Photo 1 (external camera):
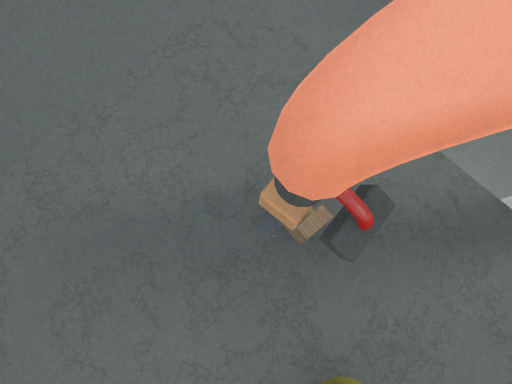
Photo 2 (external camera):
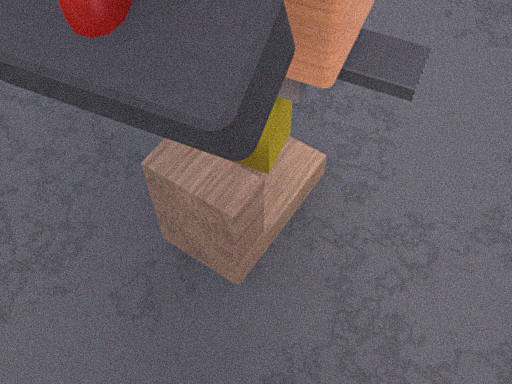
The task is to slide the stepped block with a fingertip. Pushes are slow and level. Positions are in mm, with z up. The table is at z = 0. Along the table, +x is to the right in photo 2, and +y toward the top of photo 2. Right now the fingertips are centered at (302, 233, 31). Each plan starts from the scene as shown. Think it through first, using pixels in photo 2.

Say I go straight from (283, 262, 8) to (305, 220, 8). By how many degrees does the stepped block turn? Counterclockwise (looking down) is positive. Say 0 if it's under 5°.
Center of mass: (230, 198)
Path: (214, 127) to (258, 199)
Looking along the push, its line passes 14 mm left of the center of mass.
Pushing on the left turns it clockwise.
Answer: -54

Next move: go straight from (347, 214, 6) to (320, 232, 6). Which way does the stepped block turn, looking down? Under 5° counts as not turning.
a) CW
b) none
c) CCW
Center of mass: (230, 198)
Path: (352, 213) to (290, 179)
Looking along the push, its line passes 32 mm right of the center of mass.
Pushing on the right turns it counterclockwise.
Answer: c

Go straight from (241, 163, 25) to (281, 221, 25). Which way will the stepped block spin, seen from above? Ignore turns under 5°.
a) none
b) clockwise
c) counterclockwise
Center of mass: (230, 198)
Path: (88, 303) to (202, 176)
Looking along the push, its line passes 14 mm left of the center of mass.
Pushing on the left turns it clockwise.
Answer: b
